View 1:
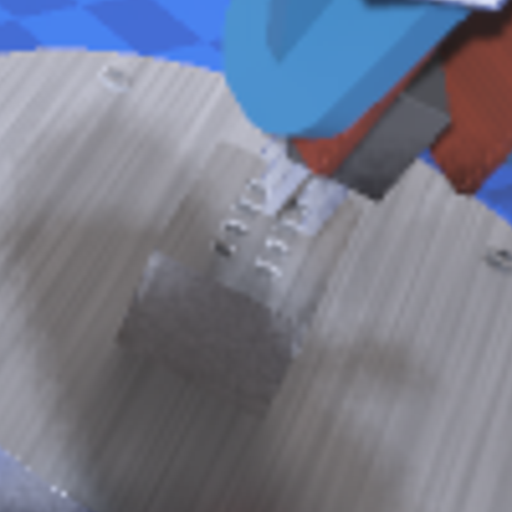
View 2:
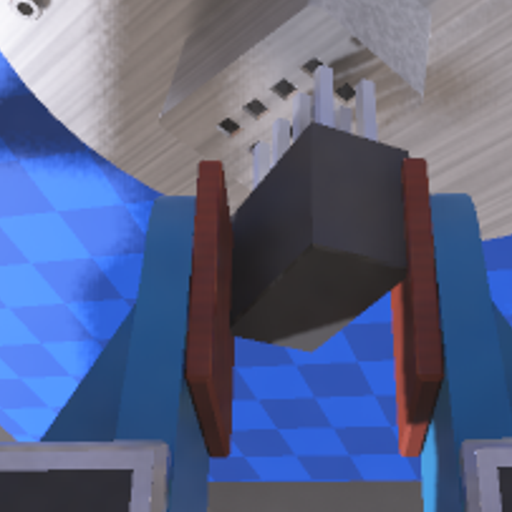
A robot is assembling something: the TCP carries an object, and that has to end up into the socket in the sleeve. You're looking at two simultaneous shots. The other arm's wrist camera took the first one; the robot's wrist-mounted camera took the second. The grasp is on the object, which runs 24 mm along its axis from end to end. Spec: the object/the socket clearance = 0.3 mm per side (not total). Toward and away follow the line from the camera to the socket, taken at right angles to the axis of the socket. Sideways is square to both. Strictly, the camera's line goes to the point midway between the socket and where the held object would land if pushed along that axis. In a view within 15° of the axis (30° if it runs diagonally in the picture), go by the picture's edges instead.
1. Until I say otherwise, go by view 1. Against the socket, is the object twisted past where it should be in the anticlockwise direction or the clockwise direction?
anticlockwise
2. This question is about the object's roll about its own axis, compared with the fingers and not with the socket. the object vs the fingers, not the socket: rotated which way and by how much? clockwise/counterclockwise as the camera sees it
clockwise, 28°
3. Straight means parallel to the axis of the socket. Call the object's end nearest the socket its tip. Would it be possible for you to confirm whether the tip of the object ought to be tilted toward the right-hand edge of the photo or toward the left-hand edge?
It ought to be tilted toward the right-hand edge.
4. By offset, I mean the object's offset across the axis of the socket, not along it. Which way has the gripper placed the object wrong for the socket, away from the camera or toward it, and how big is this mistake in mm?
Away from the camera, 5.2 mm.
